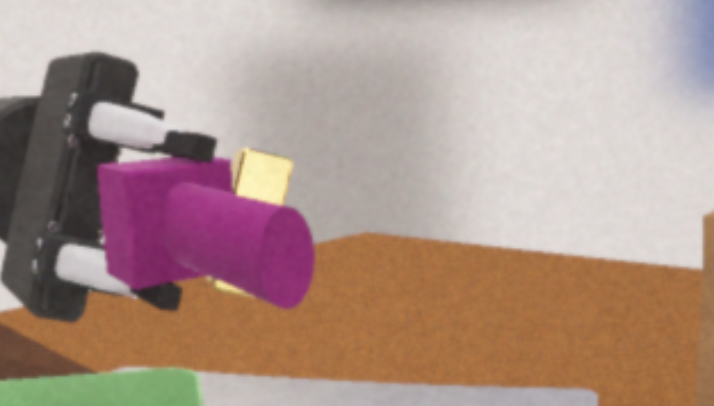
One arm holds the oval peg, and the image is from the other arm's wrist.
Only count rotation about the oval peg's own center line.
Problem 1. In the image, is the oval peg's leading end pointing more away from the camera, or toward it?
toward
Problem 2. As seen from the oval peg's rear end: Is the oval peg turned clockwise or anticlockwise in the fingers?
clockwise
